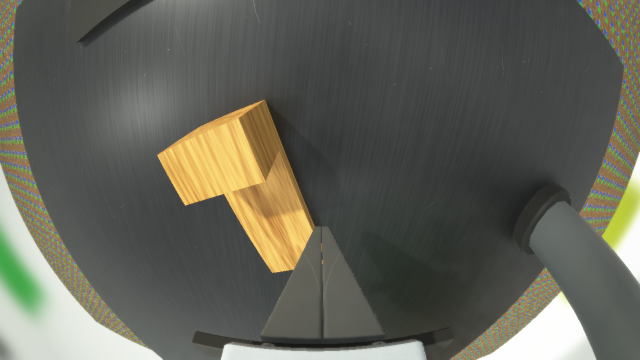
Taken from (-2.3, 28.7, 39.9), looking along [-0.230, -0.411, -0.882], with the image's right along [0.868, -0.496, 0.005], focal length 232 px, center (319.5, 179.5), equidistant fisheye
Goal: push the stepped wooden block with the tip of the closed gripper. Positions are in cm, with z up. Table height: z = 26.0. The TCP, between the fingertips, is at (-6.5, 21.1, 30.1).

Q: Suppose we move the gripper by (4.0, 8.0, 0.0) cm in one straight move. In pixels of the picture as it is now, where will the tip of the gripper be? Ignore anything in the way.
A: (310, 61)

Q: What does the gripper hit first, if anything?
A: Nothing
